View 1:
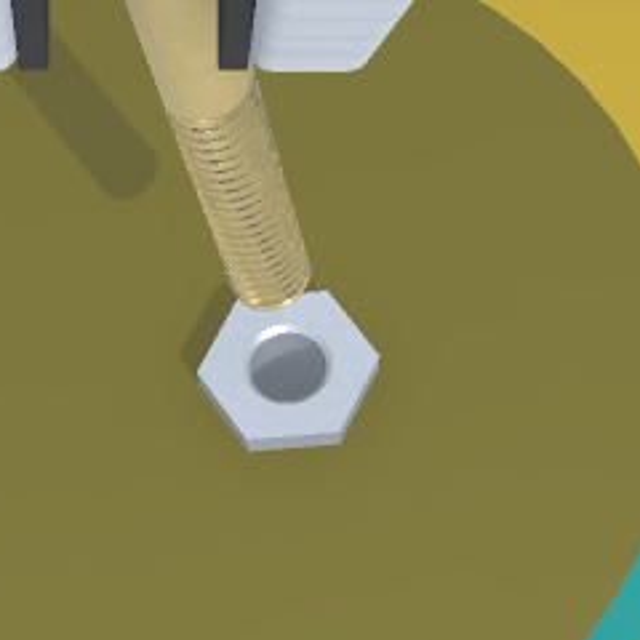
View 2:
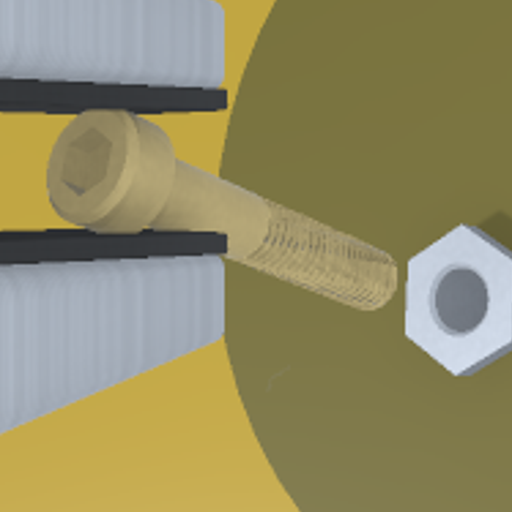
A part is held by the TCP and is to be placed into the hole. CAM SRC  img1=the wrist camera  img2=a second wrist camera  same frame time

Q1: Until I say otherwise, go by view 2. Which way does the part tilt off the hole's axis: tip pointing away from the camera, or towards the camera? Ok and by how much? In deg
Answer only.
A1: 5.1° away

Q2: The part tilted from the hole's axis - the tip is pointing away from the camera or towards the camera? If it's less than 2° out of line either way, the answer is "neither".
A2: Away

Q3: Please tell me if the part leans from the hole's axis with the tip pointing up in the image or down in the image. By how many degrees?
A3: 9.9° down

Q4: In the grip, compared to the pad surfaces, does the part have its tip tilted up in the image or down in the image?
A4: Down
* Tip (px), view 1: [271, 279]
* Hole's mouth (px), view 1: [287, 364]
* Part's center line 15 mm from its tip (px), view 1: [225, 139]
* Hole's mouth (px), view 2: [458, 299]
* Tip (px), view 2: [372, 280]
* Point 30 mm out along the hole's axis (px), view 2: [247, 280]
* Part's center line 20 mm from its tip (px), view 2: [241, 225]
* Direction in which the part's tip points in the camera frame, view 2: [0.62, 0.28, 0.73]
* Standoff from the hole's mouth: 13.4 mm
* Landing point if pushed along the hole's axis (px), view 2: [458, 289]
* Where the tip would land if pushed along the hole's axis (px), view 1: [275, 366]
